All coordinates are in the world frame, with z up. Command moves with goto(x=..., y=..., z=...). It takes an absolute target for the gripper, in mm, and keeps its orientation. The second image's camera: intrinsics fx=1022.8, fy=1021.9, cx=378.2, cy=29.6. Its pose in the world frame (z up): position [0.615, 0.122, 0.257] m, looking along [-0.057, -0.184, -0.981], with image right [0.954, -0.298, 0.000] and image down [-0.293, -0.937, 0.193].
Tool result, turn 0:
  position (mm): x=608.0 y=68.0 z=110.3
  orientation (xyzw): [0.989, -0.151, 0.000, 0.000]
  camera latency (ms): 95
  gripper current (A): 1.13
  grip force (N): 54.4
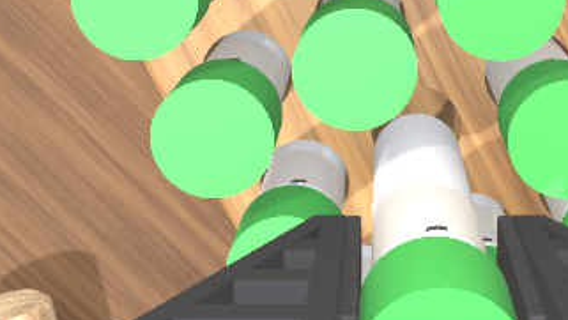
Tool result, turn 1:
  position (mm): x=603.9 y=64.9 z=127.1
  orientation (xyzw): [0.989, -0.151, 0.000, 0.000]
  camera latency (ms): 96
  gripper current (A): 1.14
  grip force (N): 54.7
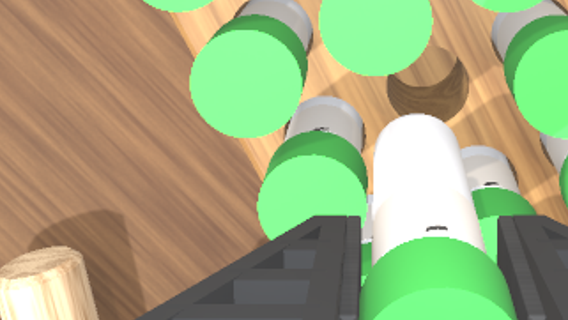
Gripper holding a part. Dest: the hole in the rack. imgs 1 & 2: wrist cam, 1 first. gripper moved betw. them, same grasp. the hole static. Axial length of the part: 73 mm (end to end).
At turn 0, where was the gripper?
x=608.0 y=68.0 z=110.3
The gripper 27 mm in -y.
goto(x=603.9, y=37.9, z=127.1)
